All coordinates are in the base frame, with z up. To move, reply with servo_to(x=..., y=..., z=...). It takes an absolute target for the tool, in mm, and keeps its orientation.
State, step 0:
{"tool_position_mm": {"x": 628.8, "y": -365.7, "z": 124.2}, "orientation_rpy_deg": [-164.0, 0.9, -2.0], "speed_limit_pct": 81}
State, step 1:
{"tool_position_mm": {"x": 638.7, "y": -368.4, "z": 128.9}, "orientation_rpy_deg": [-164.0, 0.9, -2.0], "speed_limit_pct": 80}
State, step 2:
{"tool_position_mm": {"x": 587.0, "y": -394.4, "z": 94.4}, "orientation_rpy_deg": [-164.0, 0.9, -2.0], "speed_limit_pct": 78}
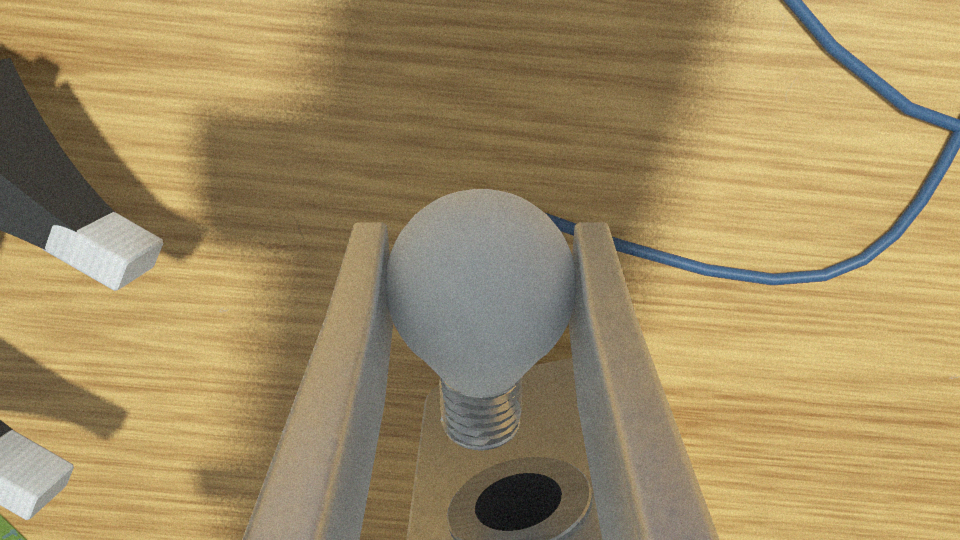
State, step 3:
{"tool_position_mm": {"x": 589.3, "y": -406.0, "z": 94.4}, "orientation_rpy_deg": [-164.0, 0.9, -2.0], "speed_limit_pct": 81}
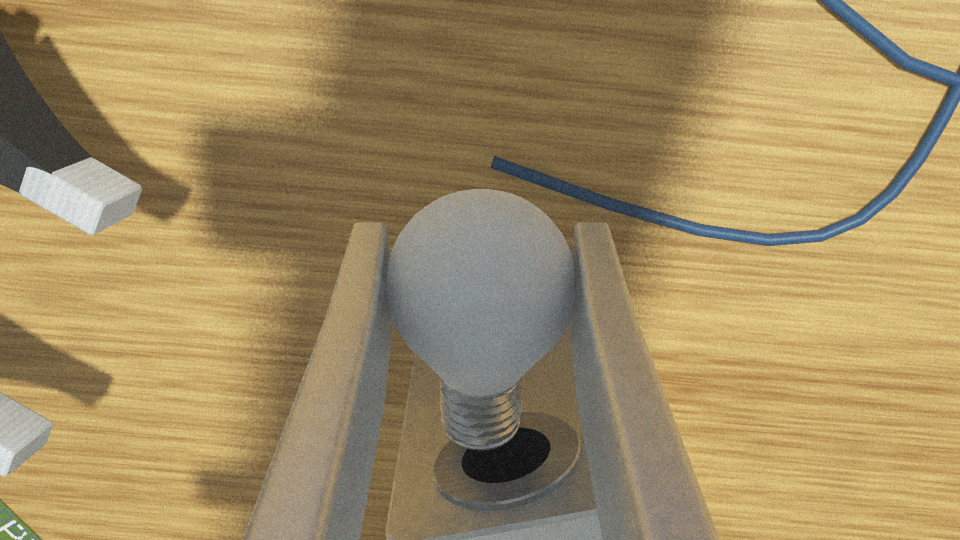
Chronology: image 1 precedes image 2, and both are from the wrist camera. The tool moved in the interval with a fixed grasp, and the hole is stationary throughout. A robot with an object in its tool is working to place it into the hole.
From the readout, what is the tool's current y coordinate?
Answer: -406.0 mm

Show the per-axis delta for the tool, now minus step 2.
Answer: {"x": 2.3, "y": -11.6, "z": 0.0}
